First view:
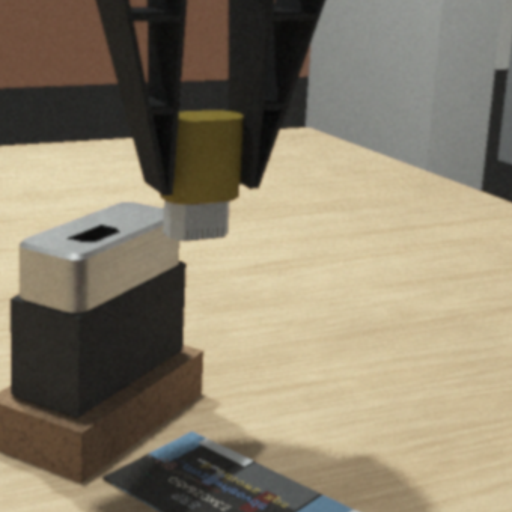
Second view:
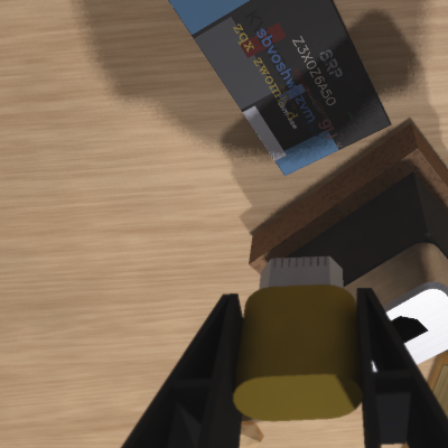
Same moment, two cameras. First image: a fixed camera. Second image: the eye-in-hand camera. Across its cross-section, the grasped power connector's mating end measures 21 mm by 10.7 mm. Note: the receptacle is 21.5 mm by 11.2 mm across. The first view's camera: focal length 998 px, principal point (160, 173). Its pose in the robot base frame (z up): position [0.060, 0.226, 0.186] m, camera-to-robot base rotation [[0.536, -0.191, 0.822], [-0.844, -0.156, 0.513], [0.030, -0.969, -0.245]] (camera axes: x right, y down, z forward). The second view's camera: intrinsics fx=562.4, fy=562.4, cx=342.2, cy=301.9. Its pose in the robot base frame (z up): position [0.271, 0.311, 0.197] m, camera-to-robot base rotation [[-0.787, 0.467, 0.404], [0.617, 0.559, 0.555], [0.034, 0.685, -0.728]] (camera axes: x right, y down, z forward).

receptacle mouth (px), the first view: (96, 234)

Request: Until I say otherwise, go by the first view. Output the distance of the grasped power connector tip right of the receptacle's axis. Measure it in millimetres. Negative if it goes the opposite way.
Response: 35
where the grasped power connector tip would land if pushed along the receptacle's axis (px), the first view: (197, 258)

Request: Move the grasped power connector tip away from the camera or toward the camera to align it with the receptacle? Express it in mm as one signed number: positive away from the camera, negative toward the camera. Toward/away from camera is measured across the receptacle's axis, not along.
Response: 23
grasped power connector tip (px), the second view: (301, 272)
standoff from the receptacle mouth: 8 mm
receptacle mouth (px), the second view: (389, 336)

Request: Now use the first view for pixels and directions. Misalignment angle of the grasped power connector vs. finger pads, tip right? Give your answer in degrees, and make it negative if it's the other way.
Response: 0

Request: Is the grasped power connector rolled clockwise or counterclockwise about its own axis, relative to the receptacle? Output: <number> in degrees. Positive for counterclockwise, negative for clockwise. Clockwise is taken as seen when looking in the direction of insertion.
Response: -37
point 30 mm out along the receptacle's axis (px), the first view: (97, 151)
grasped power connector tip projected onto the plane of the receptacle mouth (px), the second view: (302, 253)
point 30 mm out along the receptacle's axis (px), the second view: (400, 416)
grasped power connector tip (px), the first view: (198, 235)
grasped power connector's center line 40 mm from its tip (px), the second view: (298, 397)

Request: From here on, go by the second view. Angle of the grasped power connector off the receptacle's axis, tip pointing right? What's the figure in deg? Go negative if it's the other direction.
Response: 0
